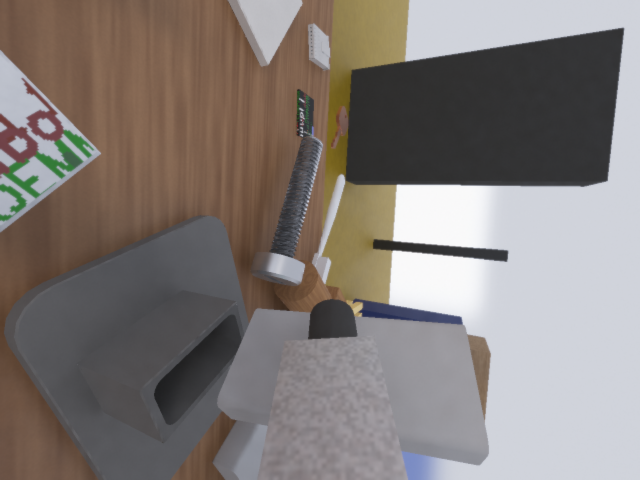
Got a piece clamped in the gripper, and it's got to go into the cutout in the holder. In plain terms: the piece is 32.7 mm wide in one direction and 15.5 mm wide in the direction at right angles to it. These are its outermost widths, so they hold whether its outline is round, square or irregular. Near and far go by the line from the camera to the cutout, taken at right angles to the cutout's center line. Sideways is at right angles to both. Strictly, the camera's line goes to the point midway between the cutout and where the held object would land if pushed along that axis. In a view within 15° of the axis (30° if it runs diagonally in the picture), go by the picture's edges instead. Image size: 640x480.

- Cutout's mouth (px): (205, 363)
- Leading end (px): (246, 359)
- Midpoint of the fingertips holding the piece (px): (335, 366)
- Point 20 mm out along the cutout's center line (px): (255, 379)
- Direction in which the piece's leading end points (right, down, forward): [-0.97, 0.00, 0.24]
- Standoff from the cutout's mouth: 10.2 mm
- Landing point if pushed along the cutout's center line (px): (223, 352)
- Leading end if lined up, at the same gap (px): (230, 371)
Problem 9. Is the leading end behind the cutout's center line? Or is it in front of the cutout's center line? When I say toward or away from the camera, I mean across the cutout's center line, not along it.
Behind
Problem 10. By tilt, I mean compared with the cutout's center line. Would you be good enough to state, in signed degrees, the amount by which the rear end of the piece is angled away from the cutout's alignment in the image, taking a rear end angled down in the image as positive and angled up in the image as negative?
-7.8°
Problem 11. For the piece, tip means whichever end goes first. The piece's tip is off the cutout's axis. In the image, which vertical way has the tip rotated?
Down
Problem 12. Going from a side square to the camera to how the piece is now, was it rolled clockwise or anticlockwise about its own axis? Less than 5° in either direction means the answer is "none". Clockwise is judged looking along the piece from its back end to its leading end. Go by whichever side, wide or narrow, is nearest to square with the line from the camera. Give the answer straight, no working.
Clockwise
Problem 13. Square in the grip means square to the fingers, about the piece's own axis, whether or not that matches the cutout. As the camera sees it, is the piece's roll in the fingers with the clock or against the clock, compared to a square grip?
against the clock
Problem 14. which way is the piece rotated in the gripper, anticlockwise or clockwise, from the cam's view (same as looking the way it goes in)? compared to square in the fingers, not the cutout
anticlockwise
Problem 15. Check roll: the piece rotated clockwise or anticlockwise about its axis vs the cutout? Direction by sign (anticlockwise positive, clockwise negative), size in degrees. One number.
+18.1
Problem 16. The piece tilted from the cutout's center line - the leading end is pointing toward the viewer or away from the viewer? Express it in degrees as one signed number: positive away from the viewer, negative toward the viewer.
-5.1
